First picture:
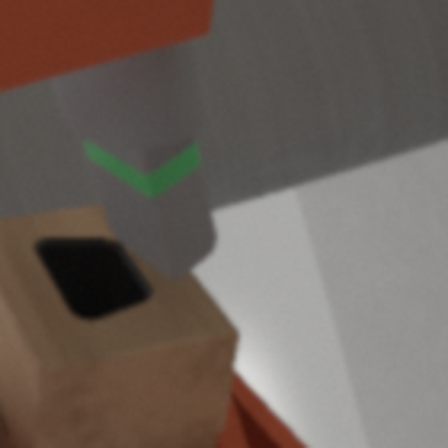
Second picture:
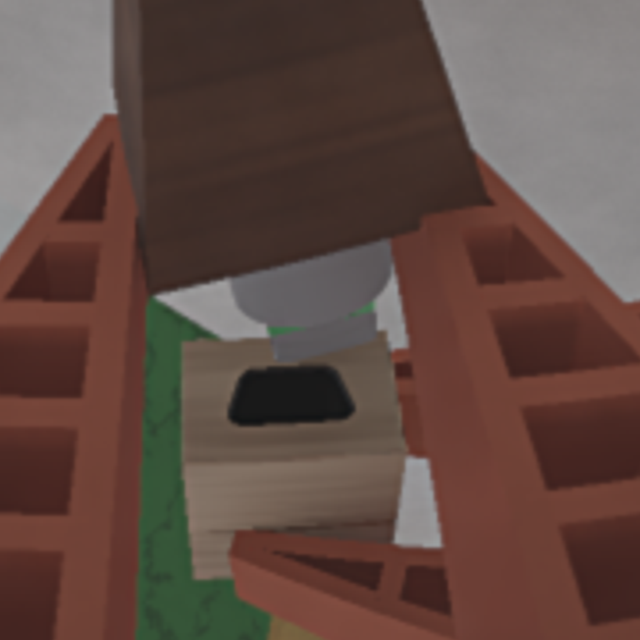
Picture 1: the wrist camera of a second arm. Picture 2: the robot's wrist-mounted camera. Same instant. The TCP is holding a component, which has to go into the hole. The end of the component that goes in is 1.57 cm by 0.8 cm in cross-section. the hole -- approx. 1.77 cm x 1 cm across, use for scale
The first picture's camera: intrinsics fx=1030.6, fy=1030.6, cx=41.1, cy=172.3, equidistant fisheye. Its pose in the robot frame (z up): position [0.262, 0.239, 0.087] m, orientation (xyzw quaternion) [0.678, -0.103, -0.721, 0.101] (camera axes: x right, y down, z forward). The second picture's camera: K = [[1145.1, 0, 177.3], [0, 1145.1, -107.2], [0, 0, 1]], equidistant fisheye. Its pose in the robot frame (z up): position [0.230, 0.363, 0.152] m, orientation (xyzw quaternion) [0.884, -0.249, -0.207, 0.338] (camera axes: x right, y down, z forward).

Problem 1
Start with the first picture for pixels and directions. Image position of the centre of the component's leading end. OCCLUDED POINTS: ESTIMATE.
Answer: (168, 246)
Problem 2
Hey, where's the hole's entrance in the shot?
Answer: (94, 272)
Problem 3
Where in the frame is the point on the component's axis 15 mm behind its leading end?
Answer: (140, 135)
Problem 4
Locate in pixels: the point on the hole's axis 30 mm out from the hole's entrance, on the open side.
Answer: (107, 43)
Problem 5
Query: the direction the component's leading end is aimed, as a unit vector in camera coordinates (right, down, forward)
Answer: [0.27, 0.86, 0.43]
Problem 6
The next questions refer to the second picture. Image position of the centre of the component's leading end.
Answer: (322, 332)
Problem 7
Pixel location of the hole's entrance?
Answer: (290, 394)
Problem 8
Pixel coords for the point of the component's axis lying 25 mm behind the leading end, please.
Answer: (309, 256)
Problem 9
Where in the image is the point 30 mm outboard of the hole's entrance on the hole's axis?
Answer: (291, 256)
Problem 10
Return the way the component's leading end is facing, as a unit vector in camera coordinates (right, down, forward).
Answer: [0.17, 0.72, 0.67]
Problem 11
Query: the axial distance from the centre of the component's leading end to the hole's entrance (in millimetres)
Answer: 6
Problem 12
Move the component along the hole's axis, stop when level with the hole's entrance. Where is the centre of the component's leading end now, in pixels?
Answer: (321, 356)
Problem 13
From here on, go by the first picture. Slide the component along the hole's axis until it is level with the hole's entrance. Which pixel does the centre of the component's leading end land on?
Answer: (164, 286)
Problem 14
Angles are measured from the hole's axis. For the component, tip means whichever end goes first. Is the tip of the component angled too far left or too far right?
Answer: Too far right
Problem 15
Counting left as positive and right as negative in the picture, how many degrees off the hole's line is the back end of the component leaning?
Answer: 17.2°
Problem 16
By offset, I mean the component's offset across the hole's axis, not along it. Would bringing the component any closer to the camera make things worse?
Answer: Yes
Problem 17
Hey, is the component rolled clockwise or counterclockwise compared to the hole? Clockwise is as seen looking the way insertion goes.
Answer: Counterclockwise
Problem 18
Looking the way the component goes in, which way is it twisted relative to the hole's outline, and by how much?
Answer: Counterclockwise, 8.0°
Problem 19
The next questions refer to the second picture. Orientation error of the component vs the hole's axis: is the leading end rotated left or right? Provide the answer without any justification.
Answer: Right
